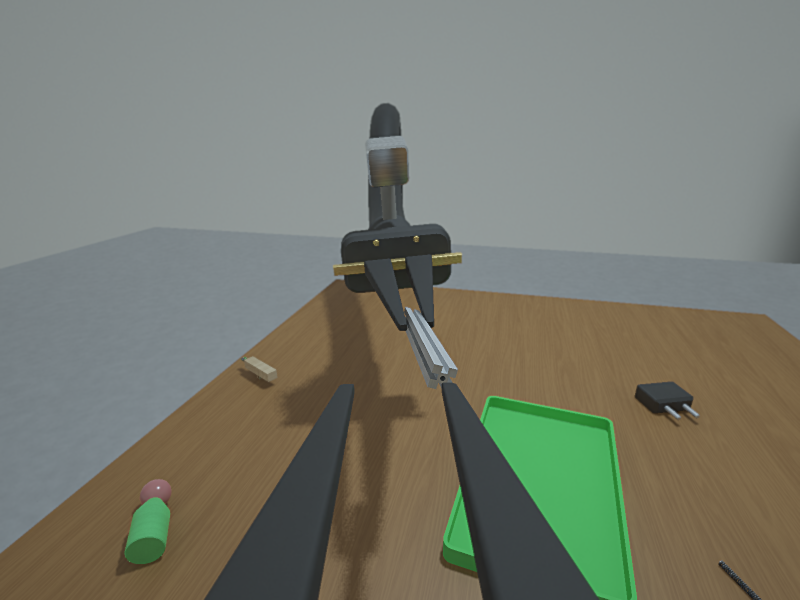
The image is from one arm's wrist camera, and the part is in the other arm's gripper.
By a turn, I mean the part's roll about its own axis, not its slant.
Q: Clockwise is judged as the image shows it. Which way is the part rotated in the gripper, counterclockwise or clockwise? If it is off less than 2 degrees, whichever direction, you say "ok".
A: Clockwise

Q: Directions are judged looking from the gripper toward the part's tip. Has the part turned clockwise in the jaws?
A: No

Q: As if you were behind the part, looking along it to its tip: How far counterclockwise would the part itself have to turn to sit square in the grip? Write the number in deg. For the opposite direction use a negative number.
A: -21

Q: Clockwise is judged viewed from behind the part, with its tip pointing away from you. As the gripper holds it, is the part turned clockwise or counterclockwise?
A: Counterclockwise
